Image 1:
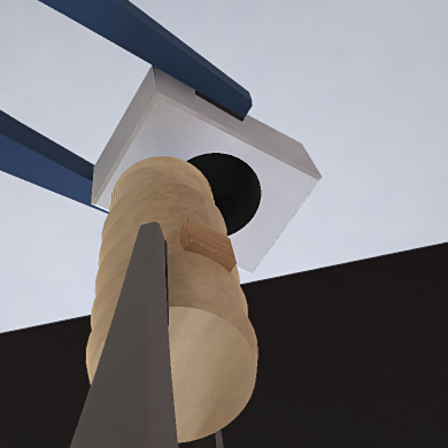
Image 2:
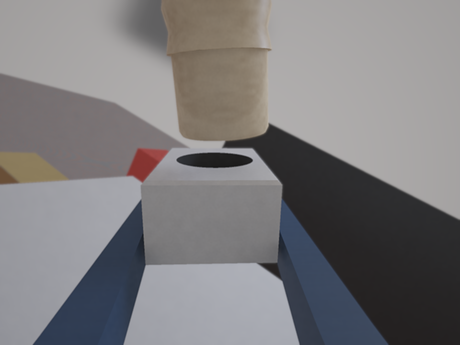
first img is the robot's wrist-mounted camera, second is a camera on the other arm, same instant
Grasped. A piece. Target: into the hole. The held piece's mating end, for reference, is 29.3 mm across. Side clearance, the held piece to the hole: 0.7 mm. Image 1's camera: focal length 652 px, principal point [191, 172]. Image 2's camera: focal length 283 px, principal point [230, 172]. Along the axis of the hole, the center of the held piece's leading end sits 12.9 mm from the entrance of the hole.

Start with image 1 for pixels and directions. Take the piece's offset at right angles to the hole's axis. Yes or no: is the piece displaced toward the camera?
Yes
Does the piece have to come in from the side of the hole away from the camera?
No
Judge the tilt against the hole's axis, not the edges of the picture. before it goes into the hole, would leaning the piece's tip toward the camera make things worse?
no
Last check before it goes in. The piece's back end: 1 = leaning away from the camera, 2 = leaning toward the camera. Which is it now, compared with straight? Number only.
2
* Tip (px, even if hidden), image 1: [162, 202]
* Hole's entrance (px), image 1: [212, 197]
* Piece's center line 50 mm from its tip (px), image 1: [168, 294]
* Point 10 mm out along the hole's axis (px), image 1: [216, 213]
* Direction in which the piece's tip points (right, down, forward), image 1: [-0.07, -0.36, 0.93]
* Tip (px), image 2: [223, 131]
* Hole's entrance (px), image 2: [214, 159]
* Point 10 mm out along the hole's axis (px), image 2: [215, 134]
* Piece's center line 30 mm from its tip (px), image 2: [218, 32]
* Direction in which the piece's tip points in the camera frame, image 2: [0.05, 0.94, 0.32]
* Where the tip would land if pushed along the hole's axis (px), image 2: [223, 169]
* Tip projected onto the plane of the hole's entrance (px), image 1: [159, 181]
